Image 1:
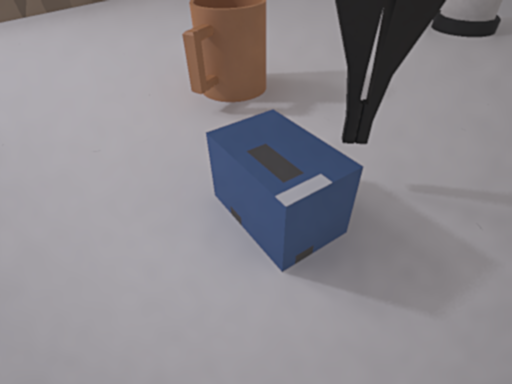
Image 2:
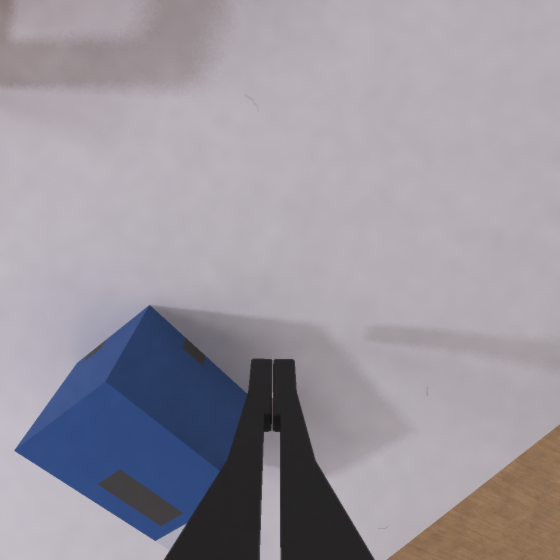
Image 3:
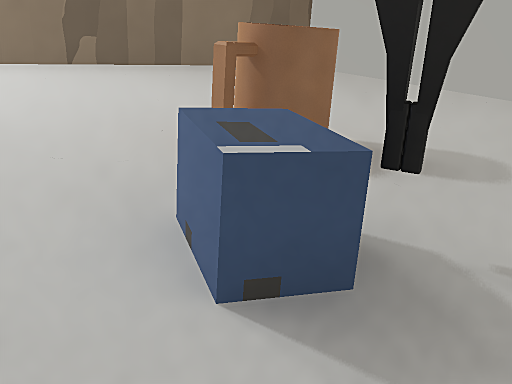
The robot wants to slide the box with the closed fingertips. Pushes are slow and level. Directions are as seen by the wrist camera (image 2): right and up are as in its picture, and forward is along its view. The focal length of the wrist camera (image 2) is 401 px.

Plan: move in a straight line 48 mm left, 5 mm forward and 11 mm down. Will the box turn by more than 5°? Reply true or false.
true

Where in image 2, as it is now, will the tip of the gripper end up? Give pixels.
[145, 392]
